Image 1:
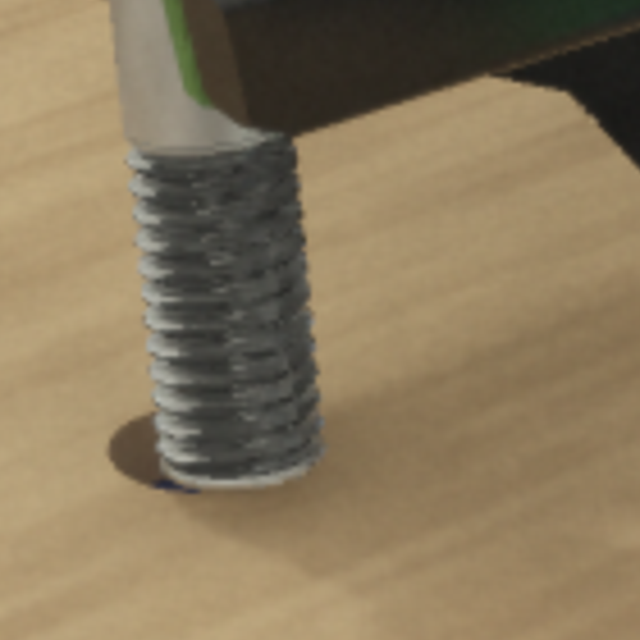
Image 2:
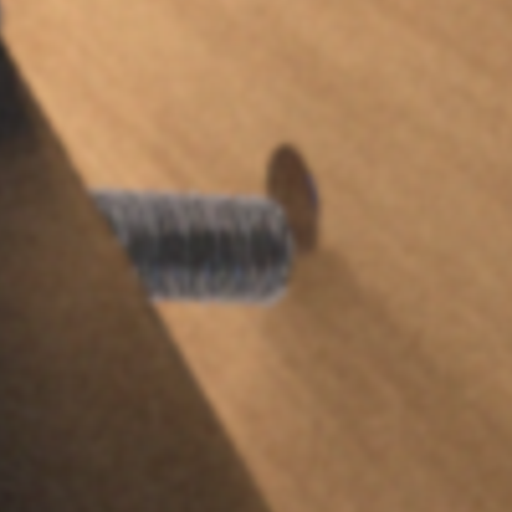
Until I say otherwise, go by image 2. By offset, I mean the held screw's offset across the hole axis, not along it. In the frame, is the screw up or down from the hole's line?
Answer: It's down from the line in the frame.

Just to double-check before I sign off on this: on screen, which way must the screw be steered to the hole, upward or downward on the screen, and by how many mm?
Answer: Upward, 3.4 mm

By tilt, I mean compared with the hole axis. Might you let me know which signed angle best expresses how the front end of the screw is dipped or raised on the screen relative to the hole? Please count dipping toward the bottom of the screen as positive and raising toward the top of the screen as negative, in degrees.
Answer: +8°

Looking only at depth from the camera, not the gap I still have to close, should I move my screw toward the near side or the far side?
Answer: Toward the near side.

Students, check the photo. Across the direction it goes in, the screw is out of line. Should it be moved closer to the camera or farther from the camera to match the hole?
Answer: Closer

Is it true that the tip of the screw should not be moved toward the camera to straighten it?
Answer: No
